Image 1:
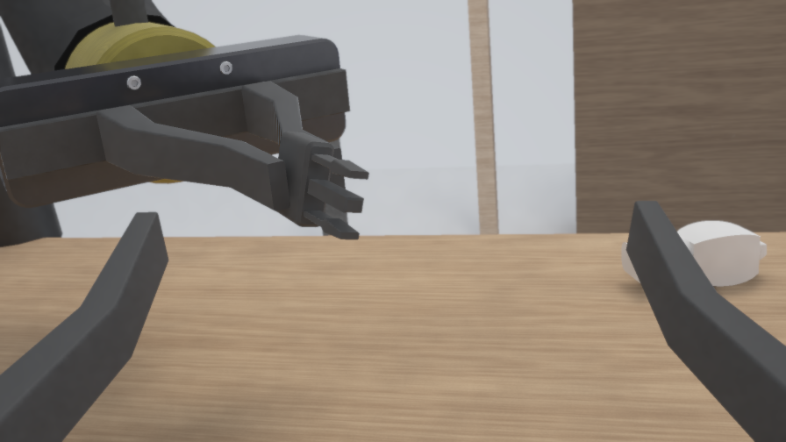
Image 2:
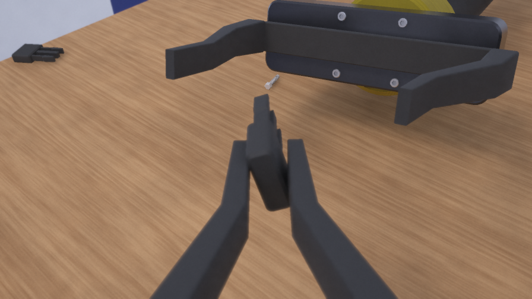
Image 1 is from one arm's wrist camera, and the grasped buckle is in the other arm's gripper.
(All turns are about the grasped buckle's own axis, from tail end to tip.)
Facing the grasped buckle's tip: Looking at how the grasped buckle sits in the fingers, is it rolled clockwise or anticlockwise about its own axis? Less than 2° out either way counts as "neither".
clockwise

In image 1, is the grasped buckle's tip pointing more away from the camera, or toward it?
toward
